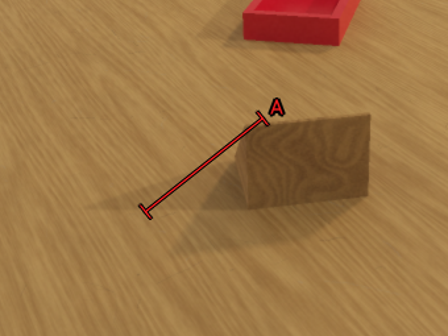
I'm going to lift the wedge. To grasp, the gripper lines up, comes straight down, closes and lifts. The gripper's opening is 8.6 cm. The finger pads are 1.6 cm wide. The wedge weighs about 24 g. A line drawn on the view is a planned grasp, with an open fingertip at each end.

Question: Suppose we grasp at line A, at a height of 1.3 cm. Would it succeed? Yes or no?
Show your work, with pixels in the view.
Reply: Open fingertips: (145, 211) and (262, 118)
Way in: clear.
The fingers overlap it by 0.5 cm from their tips.
They meet a corner or a slope.
That's too steep for friction to hold.
Answer: No
